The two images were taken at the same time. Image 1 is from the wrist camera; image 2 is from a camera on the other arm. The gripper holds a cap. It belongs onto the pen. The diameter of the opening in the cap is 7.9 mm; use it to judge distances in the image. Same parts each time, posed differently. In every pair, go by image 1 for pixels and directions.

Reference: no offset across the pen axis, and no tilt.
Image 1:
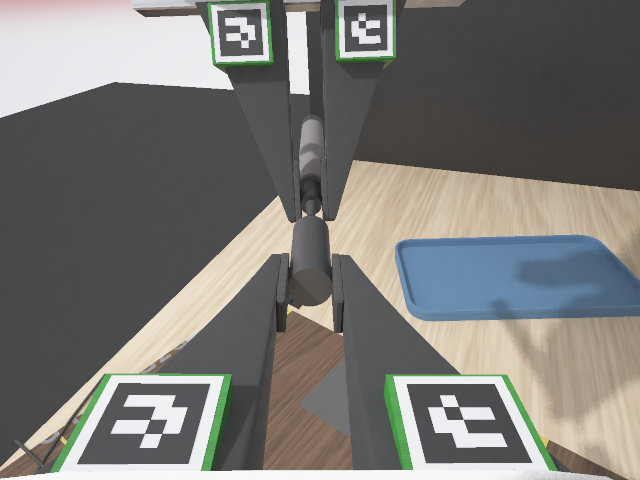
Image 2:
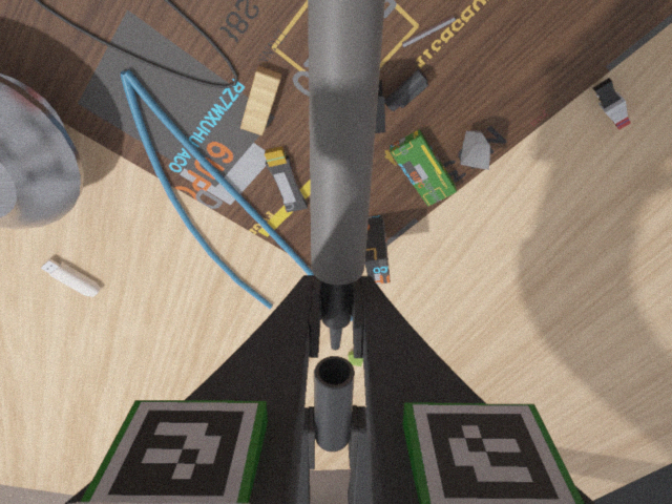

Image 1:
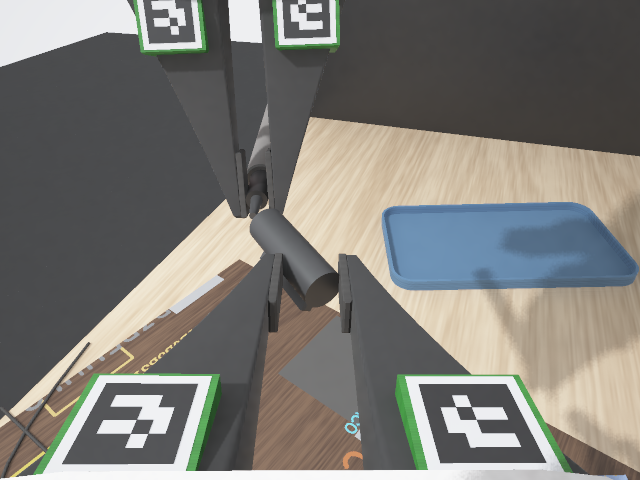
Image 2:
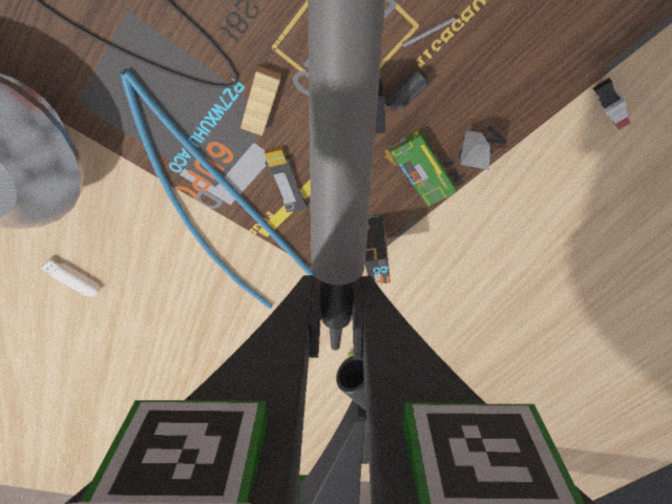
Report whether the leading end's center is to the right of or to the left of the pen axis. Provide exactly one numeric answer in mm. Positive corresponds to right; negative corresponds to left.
3.9

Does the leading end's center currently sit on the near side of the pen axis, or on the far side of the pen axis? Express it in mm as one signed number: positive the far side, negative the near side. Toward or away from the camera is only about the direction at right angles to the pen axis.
-2.8

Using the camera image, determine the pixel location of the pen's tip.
[253, 216]

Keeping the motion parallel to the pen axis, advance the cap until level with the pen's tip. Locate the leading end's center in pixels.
[268, 210]

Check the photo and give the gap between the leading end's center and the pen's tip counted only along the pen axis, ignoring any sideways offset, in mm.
7.6

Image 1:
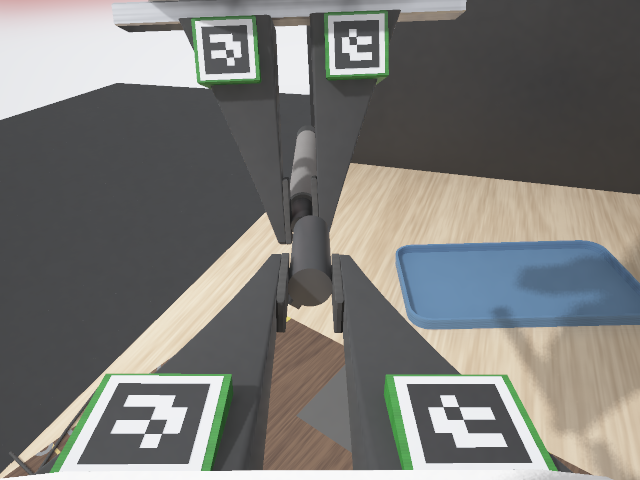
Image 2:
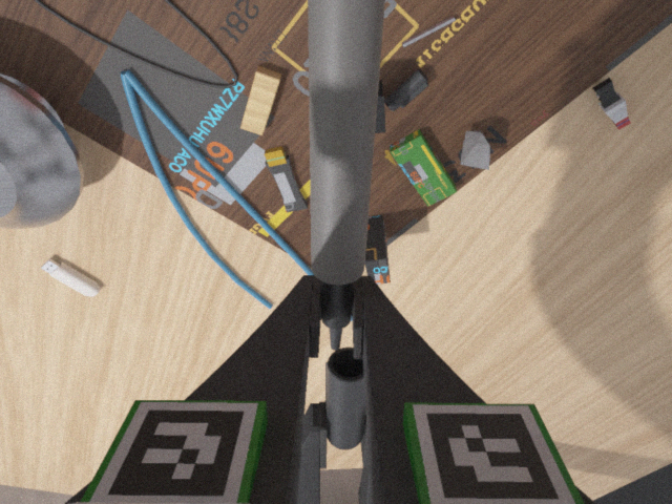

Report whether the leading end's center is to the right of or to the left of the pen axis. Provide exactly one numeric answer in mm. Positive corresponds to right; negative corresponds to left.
2.9

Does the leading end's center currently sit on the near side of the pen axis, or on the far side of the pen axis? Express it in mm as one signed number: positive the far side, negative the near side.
-3.9

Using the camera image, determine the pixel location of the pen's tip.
[300, 241]

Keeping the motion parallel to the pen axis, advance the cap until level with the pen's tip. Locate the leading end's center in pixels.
[311, 229]

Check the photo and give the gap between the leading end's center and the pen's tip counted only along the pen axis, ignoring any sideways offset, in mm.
1.4

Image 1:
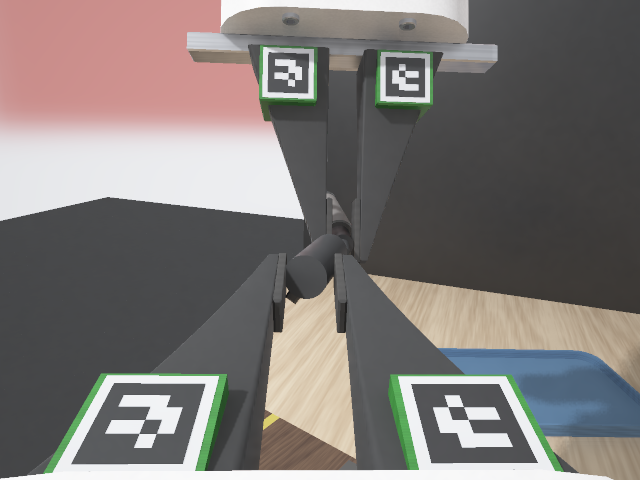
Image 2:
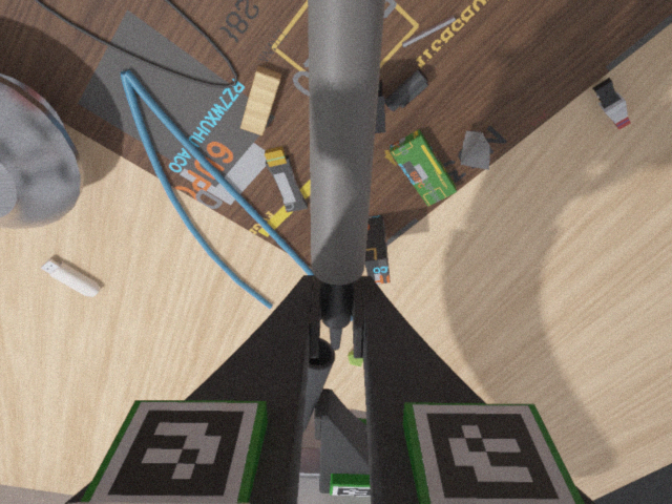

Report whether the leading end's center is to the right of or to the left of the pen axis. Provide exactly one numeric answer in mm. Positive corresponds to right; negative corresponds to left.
-4.6

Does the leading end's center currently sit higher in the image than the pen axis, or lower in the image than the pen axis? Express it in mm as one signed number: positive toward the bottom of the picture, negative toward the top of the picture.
-0.7

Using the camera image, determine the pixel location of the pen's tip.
[345, 252]

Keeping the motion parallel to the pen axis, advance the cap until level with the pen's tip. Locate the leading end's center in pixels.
[329, 250]

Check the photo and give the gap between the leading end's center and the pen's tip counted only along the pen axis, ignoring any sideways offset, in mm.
1.3

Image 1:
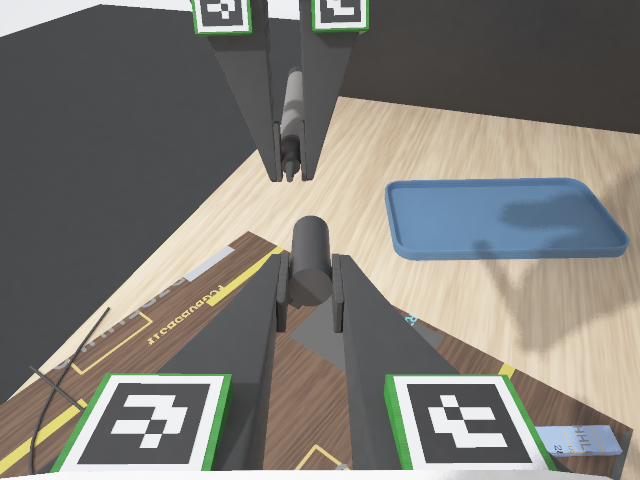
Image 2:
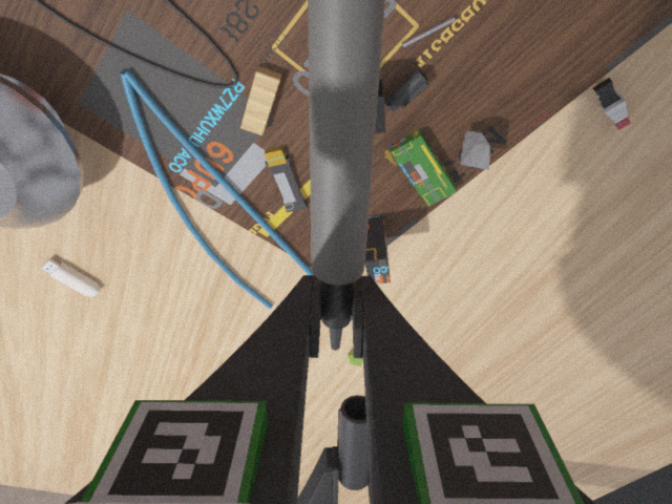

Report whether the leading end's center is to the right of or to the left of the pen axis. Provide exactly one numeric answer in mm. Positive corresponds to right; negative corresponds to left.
7.1

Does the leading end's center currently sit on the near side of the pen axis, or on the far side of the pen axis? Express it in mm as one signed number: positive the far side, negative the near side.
1.3

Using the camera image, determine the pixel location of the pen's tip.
[289, 179]

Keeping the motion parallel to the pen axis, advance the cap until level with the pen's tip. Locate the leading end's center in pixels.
[311, 184]

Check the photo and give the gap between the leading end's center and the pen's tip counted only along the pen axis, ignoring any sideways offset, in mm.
27.9
